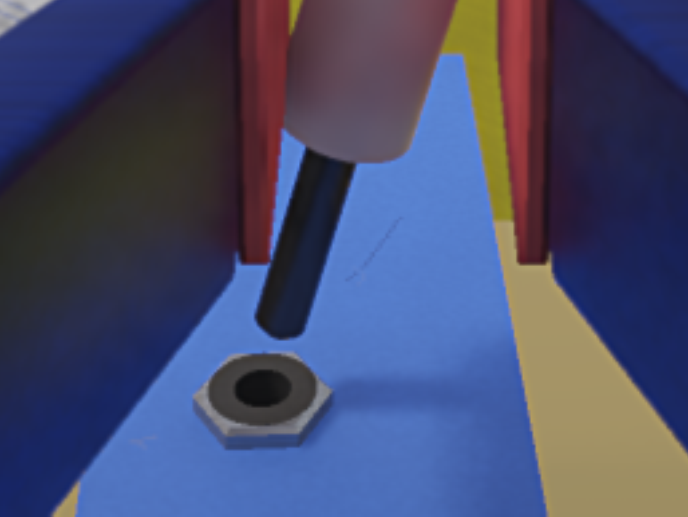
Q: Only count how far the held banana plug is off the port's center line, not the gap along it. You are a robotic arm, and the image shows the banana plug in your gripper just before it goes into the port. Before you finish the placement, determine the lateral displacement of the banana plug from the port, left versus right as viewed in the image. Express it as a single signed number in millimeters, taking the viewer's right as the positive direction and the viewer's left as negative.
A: +1.2 mm
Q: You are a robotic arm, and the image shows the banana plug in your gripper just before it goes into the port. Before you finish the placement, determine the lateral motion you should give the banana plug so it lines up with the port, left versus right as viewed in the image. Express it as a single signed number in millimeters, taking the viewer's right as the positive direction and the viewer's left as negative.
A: -1.2 mm
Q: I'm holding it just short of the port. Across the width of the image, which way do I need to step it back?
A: To the left.
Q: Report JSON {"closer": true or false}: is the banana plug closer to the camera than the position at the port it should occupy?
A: {"closer": false}
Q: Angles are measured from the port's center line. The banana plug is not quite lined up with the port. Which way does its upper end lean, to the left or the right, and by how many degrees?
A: To the right, 16°
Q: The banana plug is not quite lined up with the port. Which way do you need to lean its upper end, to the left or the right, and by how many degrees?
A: To the left, 16°
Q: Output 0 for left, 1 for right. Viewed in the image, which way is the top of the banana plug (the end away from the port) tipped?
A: 1
